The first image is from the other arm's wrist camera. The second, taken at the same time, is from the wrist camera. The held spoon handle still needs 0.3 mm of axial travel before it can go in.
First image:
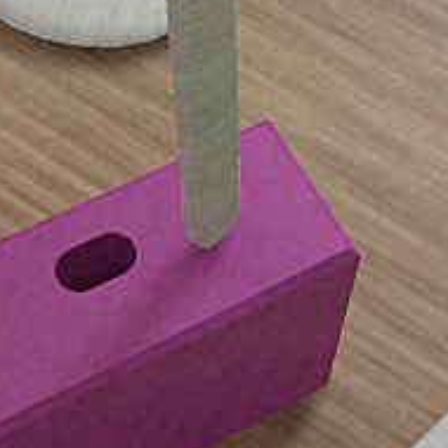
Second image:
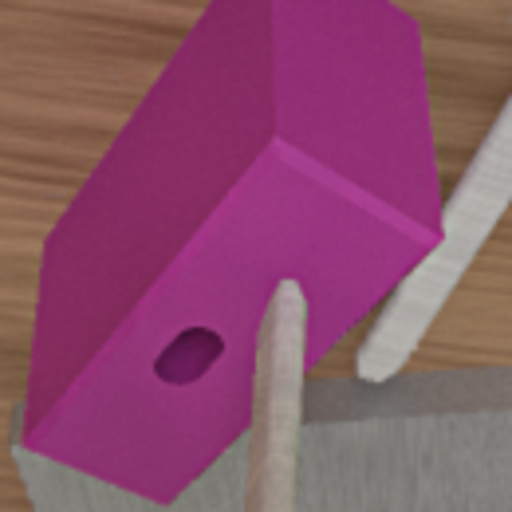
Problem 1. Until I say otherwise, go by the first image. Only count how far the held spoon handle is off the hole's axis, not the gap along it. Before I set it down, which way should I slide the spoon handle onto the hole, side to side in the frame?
Left
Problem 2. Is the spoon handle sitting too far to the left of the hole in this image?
No
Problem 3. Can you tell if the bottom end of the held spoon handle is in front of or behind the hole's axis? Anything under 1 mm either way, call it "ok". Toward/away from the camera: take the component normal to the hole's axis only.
behind
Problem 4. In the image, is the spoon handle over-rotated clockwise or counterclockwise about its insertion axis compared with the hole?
counterclockwise
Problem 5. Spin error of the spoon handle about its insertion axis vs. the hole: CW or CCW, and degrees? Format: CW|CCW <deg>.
CCW 14.2
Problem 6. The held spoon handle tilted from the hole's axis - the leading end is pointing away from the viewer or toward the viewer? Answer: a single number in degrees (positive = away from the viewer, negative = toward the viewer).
-0.4
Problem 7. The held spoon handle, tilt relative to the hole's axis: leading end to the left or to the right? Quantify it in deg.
right, 4.1 deg
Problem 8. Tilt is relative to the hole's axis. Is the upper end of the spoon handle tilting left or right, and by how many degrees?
Left, 4.1 degrees
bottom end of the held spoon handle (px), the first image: [213, 233]
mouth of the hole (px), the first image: [95, 261]
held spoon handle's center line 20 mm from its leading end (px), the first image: [209, 149]
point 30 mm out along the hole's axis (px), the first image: [91, 133]
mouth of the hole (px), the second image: [188, 356]
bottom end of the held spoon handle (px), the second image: [284, 294]
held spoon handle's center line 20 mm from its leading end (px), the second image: [274, 429]
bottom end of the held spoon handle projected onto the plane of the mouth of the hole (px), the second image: [283, 293]
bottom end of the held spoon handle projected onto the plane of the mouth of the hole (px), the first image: [213, 234]
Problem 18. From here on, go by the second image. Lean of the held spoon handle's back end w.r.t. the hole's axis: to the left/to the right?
left
